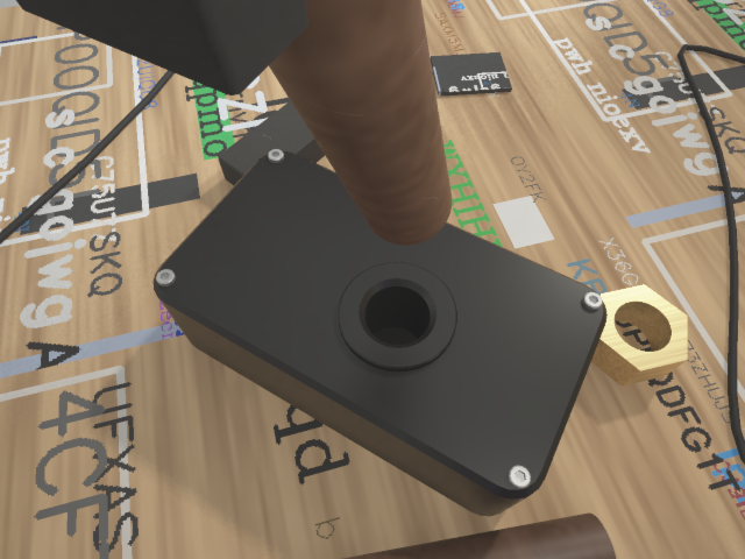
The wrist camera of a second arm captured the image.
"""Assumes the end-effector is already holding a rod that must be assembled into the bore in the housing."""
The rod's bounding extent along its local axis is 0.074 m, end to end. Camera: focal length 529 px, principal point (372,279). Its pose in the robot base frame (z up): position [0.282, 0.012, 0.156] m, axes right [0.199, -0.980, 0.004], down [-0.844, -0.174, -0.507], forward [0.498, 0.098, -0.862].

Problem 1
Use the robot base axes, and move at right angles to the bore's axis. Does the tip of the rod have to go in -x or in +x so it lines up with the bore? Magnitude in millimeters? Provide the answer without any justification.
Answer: +x, 0.2 mm
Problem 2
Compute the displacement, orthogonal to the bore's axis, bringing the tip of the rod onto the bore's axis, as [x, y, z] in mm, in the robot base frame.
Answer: [0.2, -0.2, 0.0]
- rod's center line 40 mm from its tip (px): (357,71)
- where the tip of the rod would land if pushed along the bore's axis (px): (396,312)
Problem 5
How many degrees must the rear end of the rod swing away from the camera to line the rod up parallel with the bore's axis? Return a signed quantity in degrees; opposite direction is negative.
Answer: 18
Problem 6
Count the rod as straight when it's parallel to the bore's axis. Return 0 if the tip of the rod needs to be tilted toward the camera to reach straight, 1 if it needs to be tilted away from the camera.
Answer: 0
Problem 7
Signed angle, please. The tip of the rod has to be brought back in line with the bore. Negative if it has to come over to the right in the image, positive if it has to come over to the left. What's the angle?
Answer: 10°
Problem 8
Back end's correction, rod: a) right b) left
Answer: a
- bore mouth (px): (397,311)
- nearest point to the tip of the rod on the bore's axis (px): (408,202)
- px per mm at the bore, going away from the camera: 3.5
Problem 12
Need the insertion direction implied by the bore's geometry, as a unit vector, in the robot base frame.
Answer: [0.00, 0.00, -1.00]
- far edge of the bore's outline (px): (400,283)
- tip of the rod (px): (407,202)
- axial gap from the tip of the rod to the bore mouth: 44.5 mm
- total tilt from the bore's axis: 20°
